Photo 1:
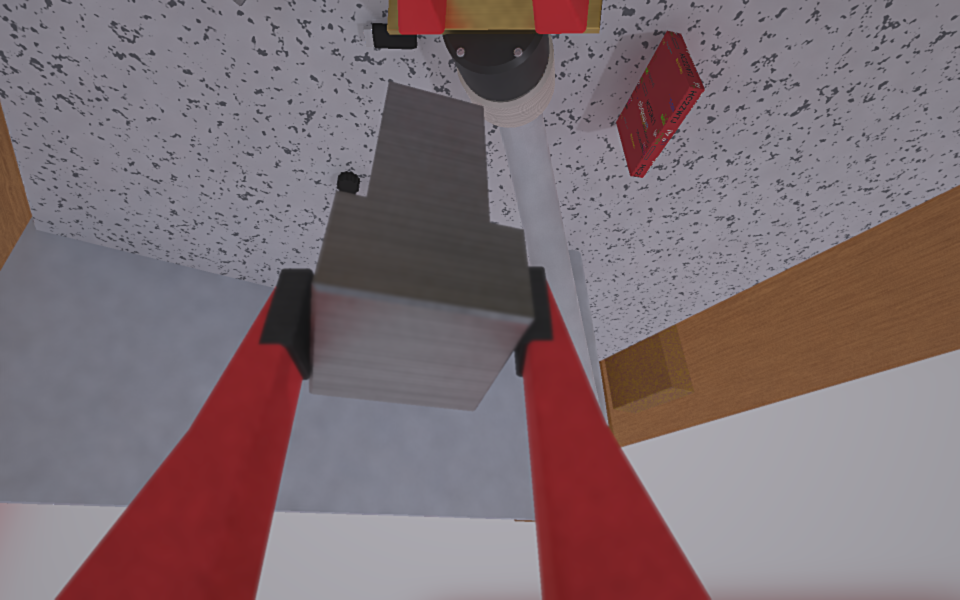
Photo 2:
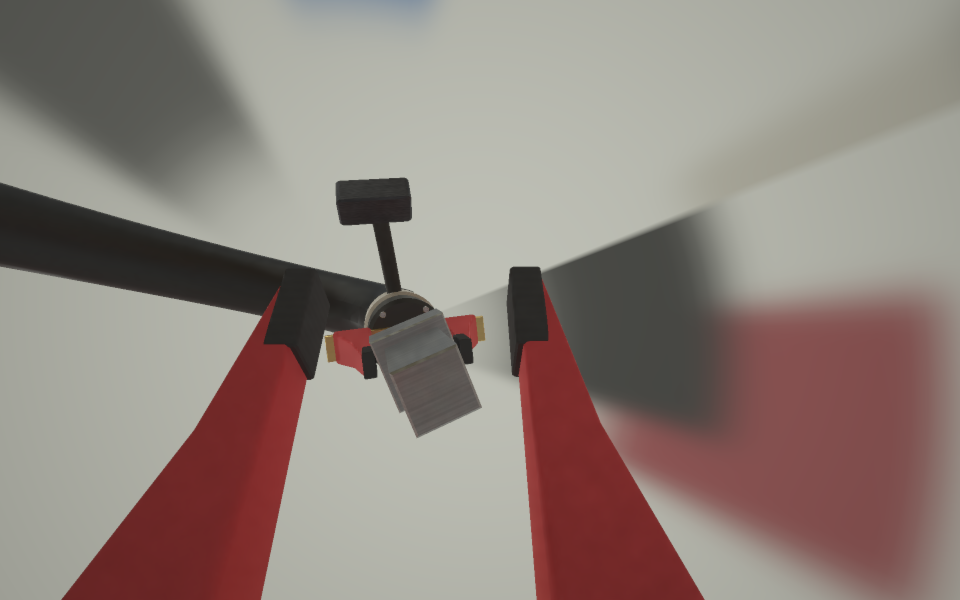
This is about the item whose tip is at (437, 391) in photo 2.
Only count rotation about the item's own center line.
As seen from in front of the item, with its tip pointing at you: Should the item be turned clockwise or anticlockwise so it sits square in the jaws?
clockwise
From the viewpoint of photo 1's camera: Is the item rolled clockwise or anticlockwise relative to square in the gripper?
clockwise
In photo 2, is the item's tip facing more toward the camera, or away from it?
toward
